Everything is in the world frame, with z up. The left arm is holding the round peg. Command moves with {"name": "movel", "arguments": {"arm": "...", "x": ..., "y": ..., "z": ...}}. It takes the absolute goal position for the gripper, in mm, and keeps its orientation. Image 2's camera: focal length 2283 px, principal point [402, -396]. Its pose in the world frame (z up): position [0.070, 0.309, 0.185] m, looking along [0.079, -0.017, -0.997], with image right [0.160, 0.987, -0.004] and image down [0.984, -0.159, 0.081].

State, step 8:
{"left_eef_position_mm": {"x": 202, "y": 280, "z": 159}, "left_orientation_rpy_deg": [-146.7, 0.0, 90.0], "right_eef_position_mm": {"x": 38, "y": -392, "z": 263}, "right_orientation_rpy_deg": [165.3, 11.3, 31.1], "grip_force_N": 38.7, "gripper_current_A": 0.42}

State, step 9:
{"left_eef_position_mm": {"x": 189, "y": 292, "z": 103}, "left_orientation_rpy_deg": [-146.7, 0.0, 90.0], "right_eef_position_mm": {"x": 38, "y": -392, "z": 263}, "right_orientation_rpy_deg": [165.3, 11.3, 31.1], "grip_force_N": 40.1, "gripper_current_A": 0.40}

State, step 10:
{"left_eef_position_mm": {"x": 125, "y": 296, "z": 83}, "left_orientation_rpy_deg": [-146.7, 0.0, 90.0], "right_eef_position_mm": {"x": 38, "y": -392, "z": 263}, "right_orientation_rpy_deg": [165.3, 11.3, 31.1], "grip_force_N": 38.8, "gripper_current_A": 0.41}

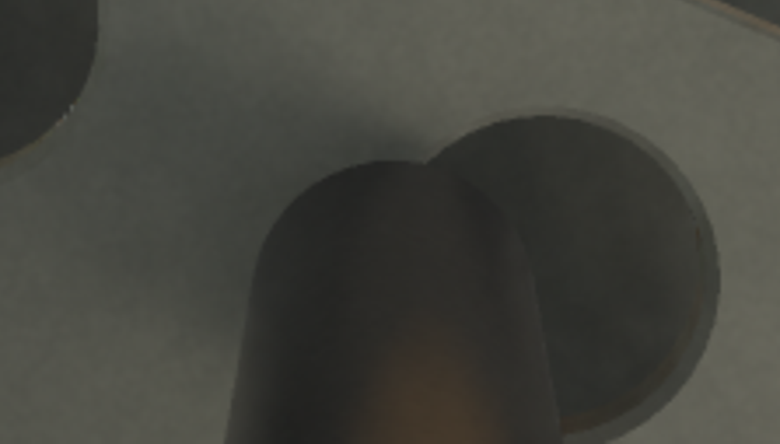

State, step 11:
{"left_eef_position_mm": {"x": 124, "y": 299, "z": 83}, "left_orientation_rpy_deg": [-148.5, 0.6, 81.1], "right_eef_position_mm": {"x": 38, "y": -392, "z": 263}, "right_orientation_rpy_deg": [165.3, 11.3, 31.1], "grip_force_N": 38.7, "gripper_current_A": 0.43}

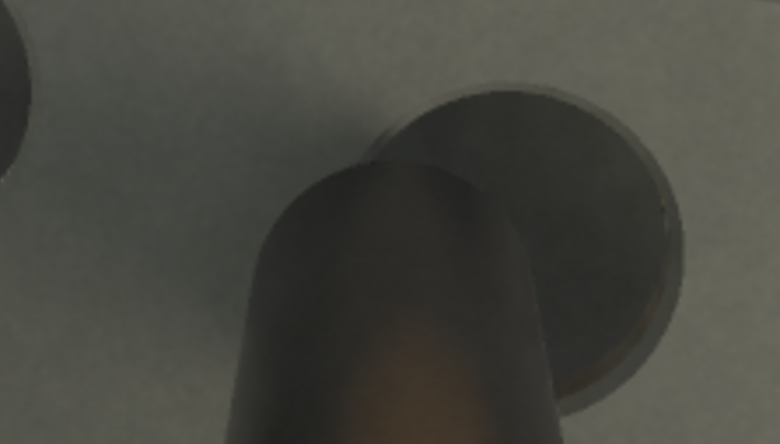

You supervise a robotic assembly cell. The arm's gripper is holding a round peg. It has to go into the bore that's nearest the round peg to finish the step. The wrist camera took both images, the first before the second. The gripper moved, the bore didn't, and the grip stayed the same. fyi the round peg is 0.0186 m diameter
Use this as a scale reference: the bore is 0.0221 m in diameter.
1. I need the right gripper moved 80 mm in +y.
{"name": "movel", "arguments": {"arm": "right", "x": 38, "y": -312, "z": 263}}
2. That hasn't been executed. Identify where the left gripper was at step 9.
{"x": 189, "y": 292, "z": 103}
